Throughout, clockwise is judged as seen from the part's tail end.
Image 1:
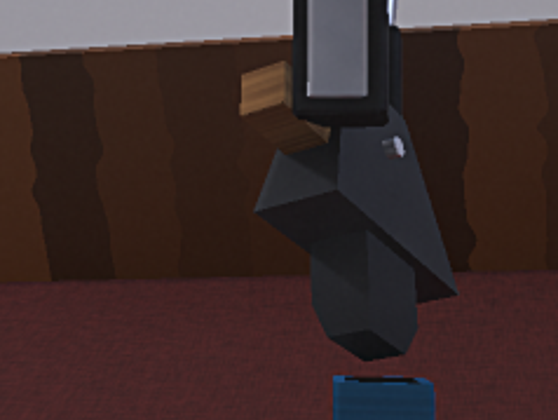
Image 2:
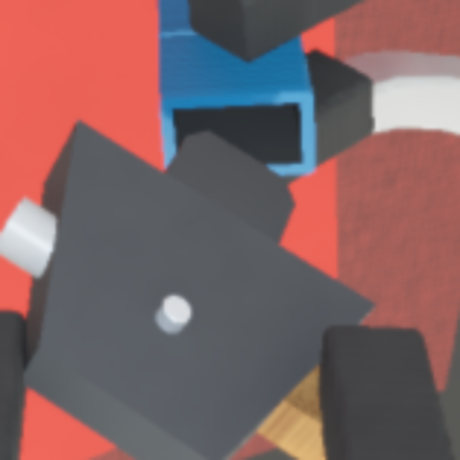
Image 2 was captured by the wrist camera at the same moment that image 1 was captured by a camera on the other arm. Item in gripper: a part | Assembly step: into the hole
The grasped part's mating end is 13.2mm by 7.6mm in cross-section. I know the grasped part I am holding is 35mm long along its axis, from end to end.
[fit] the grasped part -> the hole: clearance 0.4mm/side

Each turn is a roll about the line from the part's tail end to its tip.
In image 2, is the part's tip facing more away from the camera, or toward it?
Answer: away
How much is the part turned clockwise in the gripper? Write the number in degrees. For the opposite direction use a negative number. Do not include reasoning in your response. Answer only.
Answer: 22
